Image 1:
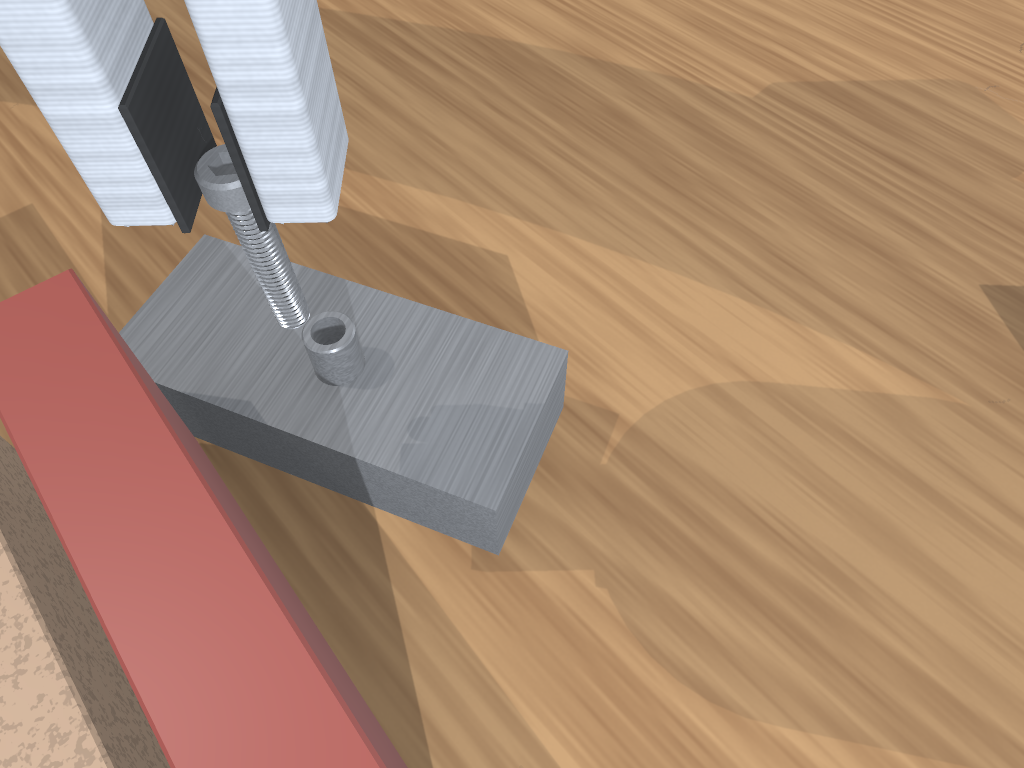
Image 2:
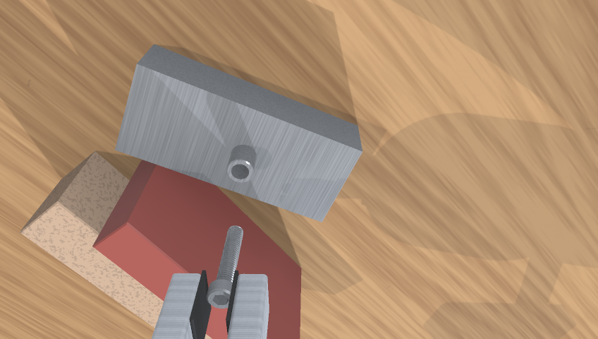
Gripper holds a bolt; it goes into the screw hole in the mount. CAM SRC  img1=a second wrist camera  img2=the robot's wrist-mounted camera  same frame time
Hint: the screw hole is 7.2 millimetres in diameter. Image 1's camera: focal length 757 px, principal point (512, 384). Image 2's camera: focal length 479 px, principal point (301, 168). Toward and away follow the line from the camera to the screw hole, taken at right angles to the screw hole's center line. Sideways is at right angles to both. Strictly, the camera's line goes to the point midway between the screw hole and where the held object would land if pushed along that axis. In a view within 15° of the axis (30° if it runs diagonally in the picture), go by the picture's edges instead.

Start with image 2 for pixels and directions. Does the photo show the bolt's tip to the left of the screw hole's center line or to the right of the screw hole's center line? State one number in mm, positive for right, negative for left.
3.2

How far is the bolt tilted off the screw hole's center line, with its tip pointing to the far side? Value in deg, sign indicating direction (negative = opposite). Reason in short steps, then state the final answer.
Tip at (235, 231)
30 mm back along its center line: (222, 291)
If it were straight, that would be at (223, 290)
The difference has a component of 1.1 px to the far side
At about 2.15 px/mm, that's 1.1 / 2.15 = 0.5 mm
Its back end leans asin(0.5 / 30) = 1° that way, so its tip points to the near side
Answer: -1

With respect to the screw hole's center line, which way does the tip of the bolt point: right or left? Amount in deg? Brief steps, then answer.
Tip at (235, 231)
30 mm back along its center line: (222, 291)
If it were straight, that would be at (223, 290)
The difference has a component of 1.1 px left
At about 3.08 px/mm, that's 1.1 / 3.08 = 0.4 mm
Its back end leans asin(0.4 / 30) = 1° that way, so its tip points right
Answer: 1 degree right

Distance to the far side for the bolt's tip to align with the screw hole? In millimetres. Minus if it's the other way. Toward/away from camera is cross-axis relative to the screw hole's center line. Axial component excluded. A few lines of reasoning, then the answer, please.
Image 2: tip at (235, 231), screw hole at (240, 171)
Image 1: tip at (293, 316), screw hole at (328, 330)
Let g be the gap along the axis, d the offset away from image 2's camera, and s the offset to the right in image 2
s ≈ 3.2 mm
In image 2 it looks 22.3 mm out along the axis: 0.55 g + 0.83 d - 0.01 s = 22.3
In image 1 it looks 4.1 mm out along the axis: 0.64 g - 0.63 d - 0.44 s = 4.1
Solving: g = 21.2 mm, d = 12.8 mm
Answer: -12.8
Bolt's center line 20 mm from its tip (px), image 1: (258, 234)
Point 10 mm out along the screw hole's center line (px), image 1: (317, 299)
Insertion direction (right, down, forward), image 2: [0.01, -0.53, 0.85]
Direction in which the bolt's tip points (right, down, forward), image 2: [0.03, -0.55, 0.84]
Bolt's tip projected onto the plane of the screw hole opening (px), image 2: (242, 198)
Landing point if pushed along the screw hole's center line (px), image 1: (320, 384)
